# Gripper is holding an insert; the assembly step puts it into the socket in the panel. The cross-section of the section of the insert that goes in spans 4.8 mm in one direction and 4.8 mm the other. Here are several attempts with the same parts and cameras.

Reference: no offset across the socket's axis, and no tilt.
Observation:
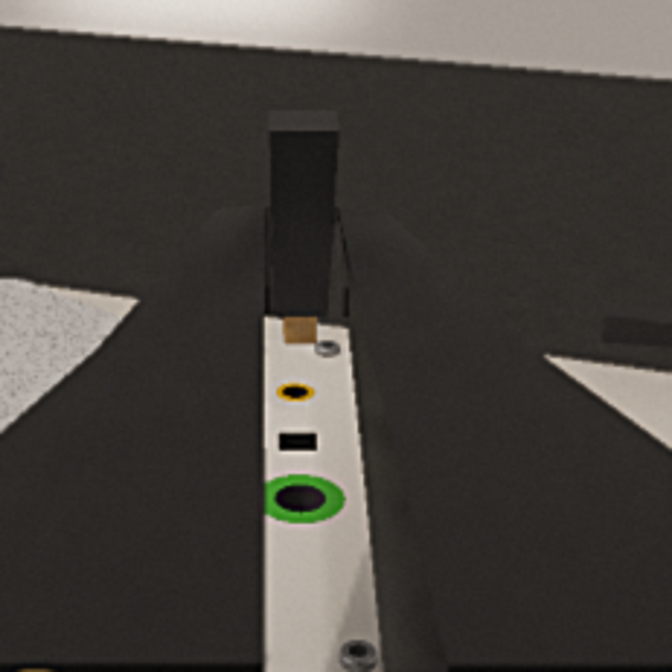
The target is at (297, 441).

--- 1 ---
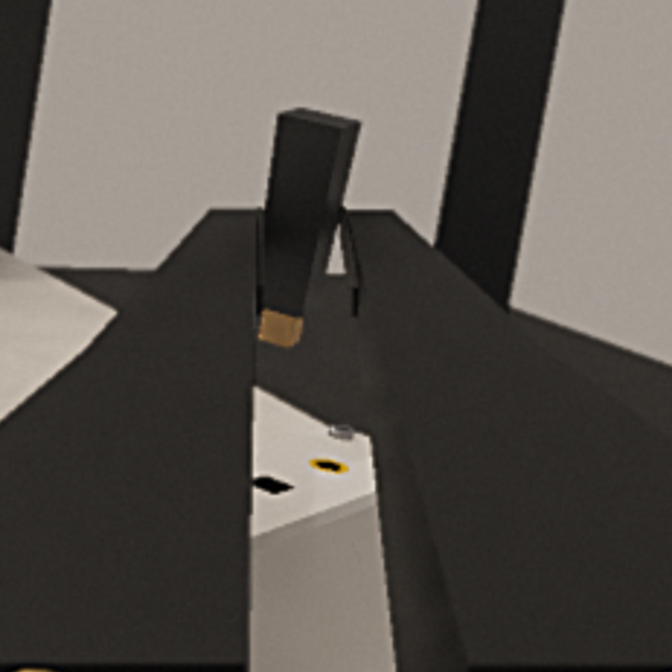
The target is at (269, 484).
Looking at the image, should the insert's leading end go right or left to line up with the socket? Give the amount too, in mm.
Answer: 2.2 mm right
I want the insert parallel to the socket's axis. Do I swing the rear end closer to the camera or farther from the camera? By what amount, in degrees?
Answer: 5 degrees farther
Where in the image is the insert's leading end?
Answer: (279, 339)

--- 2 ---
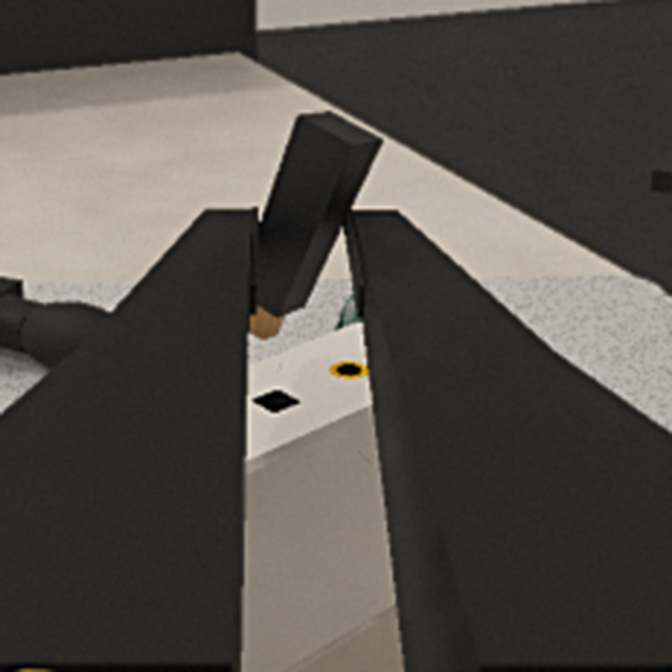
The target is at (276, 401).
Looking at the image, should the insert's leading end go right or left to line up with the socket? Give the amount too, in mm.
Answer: 2.7 mm right
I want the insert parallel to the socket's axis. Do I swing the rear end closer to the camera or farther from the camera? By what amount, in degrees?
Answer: 0 degrees
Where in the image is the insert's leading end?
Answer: (257, 330)

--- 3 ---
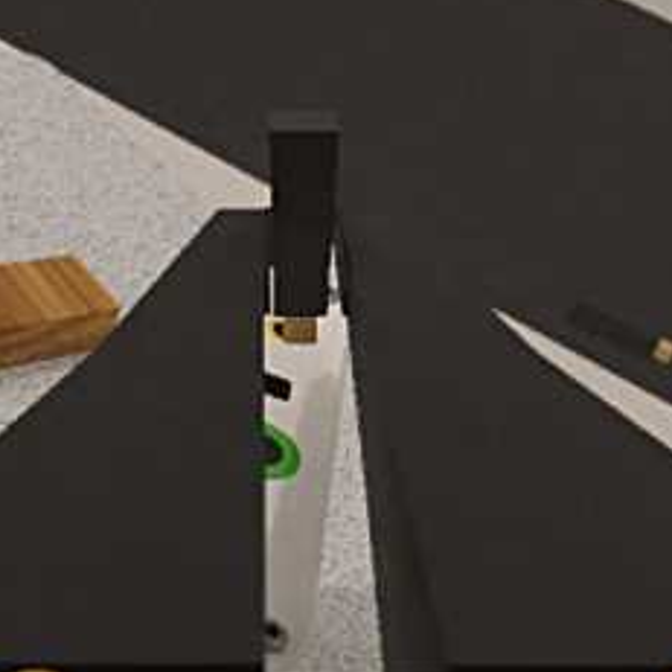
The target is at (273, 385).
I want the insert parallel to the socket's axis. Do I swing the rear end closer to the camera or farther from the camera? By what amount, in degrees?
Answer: 5 degrees closer
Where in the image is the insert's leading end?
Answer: (299, 337)

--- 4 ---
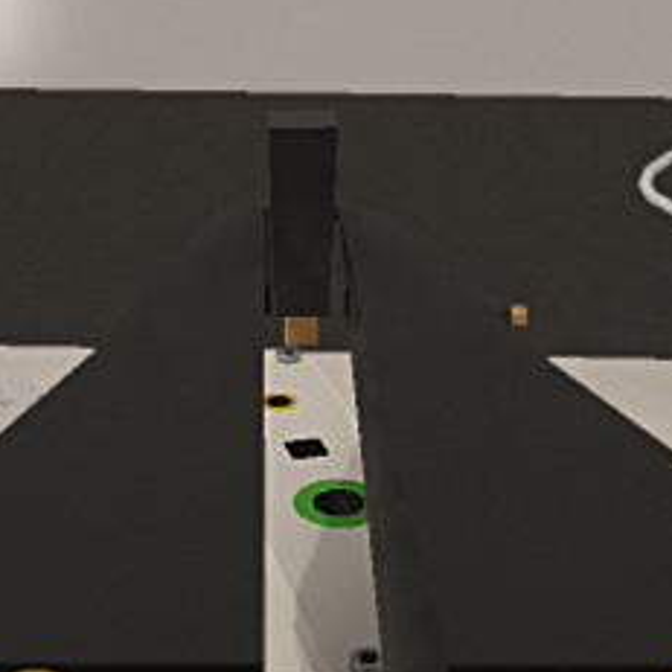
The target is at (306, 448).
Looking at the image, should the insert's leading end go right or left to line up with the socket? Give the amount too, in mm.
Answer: 0.9 mm right
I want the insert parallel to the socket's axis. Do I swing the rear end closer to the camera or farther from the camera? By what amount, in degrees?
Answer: 1 degree closer
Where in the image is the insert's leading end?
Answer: (301, 339)

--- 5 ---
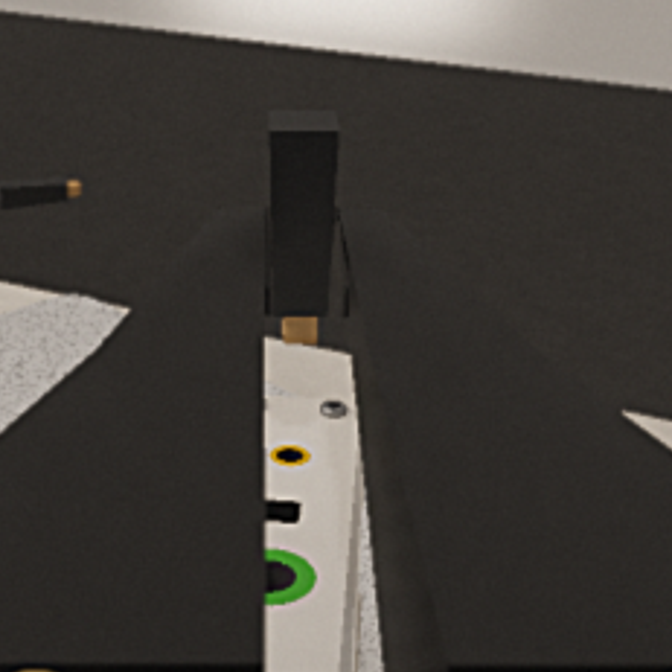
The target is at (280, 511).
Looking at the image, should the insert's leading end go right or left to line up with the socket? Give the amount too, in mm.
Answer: 2.0 mm left
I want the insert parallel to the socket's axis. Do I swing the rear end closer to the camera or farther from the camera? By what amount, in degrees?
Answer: 0 degrees
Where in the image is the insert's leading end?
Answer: (299, 337)

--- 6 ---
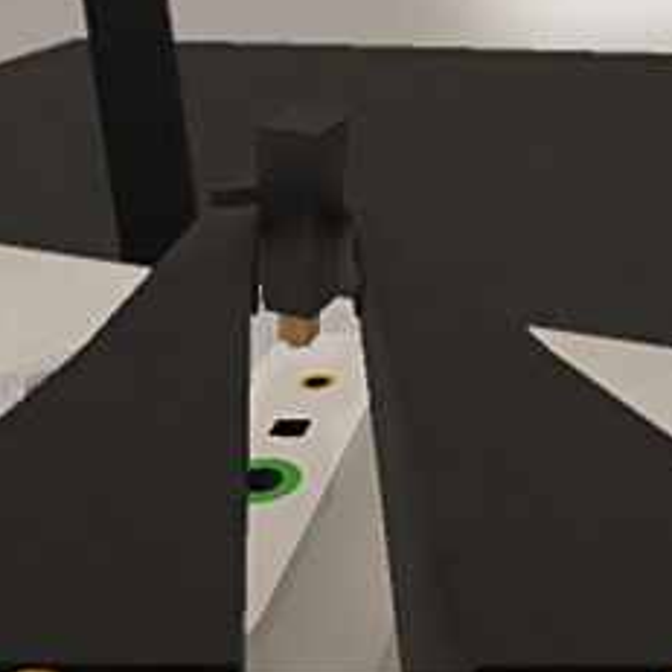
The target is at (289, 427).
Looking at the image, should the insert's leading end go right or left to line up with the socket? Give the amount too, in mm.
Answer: 2.9 mm left
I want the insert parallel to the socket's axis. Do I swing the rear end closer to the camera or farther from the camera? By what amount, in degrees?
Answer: 2 degrees farther
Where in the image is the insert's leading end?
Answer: (299, 337)

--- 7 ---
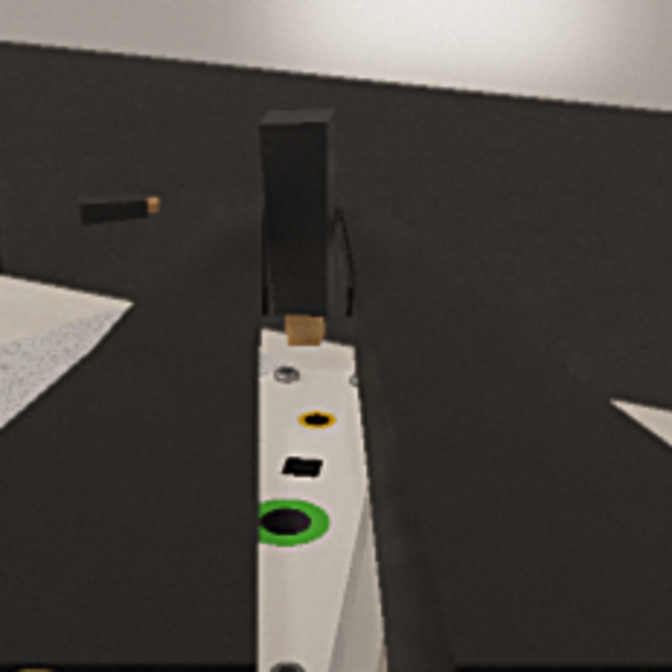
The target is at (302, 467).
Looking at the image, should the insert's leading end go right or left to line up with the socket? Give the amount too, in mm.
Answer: 0.4 mm left
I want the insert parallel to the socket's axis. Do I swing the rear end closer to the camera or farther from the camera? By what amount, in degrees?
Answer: 4 degrees closer
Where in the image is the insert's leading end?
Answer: (305, 340)
